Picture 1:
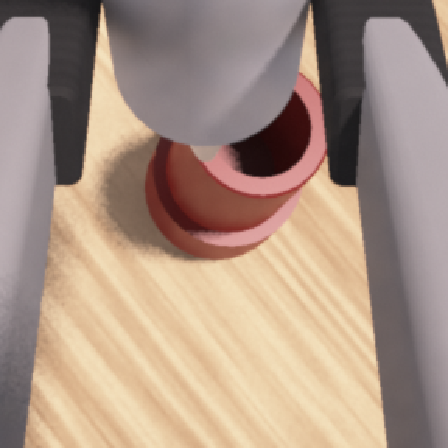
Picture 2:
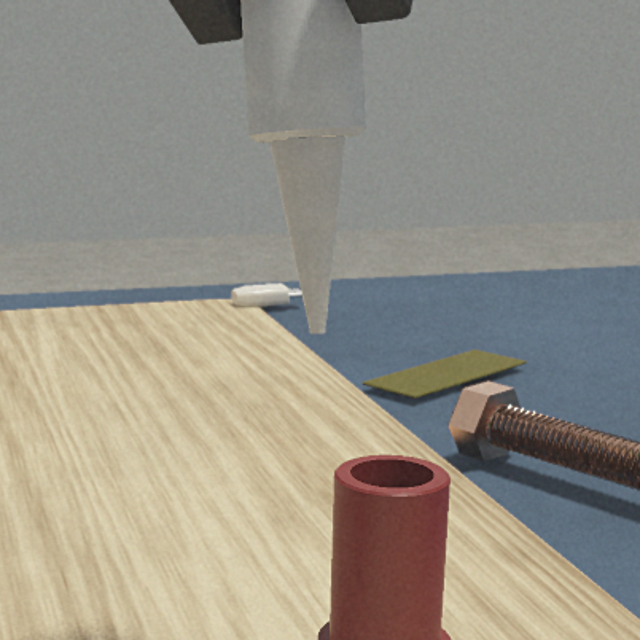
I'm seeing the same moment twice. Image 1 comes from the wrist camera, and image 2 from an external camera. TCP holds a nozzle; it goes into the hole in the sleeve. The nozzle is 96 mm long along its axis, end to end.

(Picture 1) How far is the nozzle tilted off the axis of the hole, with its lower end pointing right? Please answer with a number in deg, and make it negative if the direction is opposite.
+7
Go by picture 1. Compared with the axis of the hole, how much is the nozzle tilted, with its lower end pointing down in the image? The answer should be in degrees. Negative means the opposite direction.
+6
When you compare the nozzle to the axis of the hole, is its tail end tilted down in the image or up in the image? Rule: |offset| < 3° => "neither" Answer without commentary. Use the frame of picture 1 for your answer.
Up
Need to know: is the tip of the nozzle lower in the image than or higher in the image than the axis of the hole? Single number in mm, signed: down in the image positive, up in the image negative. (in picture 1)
+8.5
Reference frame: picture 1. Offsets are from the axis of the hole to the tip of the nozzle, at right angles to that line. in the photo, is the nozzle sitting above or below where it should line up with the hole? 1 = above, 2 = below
2
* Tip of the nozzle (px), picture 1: [205, 152]
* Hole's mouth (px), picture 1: [260, 126]
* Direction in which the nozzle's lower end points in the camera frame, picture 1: [0.02, 0.39, 0.92]
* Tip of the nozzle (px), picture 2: [317, 333]
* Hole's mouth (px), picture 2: [392, 473]
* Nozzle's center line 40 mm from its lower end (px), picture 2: [303, 63]
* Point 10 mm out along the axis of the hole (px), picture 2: [394, 414]
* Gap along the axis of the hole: 24.2 mm
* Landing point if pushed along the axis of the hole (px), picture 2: [314, 480]
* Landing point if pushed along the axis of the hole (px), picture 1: [182, 189]
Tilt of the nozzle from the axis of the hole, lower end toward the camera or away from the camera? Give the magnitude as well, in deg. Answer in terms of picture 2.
Toward, 8°
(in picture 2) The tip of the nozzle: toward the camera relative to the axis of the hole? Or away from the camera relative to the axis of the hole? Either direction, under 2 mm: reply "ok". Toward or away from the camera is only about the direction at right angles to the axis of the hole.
Toward
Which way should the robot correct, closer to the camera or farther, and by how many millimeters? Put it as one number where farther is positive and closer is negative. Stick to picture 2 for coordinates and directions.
+4.6 mm
